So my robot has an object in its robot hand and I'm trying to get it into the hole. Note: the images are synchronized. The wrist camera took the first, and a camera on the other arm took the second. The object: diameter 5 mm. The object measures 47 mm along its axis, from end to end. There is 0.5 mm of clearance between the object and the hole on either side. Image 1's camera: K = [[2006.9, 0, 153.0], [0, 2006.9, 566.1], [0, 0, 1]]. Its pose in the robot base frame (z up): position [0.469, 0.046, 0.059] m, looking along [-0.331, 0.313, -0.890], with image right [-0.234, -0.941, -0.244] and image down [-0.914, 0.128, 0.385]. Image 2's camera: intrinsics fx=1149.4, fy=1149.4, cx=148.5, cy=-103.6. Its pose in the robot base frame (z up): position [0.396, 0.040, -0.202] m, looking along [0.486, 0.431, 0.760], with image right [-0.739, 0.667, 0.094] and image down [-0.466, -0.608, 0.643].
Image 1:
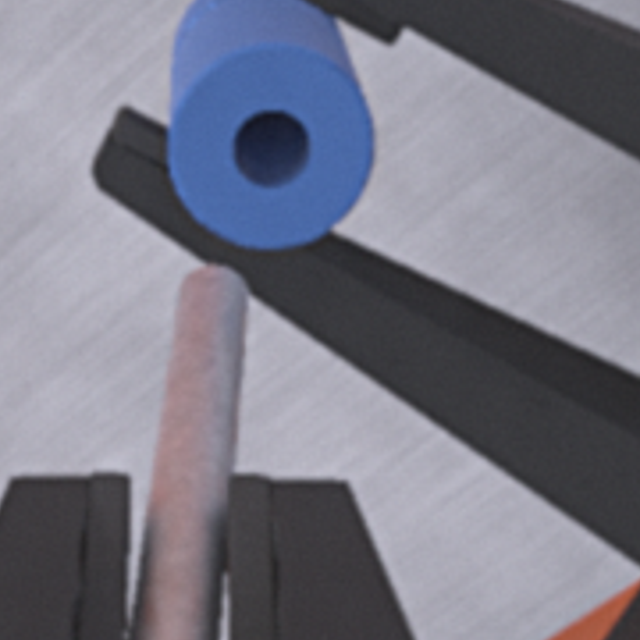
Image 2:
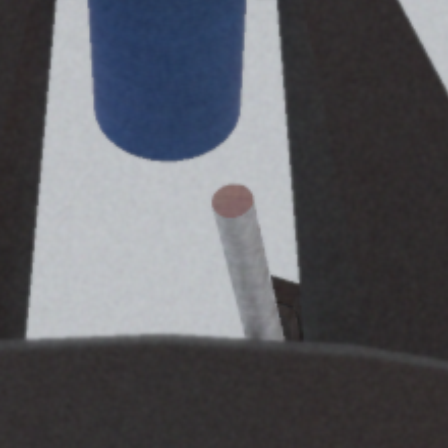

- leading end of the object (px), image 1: (213, 297)
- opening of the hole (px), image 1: (271, 149)
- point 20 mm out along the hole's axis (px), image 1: (282, 219)
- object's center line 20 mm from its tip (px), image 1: (196, 448)
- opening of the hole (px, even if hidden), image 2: (167, 106)
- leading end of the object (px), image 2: (232, 200)
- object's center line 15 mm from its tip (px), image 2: (250, 277)
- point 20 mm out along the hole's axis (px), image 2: (167, 221)
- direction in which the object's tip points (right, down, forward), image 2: [-0.19, -0.80, -0.57]
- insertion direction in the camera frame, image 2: [-0.01, -0.79, -0.61]
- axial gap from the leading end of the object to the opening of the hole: 17.6 mm
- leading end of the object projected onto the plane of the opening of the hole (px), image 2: (237, 98)
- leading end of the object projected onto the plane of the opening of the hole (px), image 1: (210, 229)

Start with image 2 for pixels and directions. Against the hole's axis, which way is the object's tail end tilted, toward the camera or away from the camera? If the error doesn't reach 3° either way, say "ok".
ok

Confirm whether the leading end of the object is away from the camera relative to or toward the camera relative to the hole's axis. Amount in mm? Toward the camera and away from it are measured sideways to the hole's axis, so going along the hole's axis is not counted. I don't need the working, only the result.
away, 1.5 mm

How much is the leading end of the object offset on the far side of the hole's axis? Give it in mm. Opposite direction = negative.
1.5

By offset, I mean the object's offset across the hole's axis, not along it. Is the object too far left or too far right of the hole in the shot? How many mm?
Right, 7.7 mm

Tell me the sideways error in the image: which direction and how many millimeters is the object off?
Right, 7.7 mm

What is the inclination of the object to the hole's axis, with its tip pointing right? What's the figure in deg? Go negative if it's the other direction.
-11

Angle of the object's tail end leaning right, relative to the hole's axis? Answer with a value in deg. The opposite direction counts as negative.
11

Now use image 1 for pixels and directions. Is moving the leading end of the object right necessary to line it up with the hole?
yes

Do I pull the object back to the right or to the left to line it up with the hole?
right
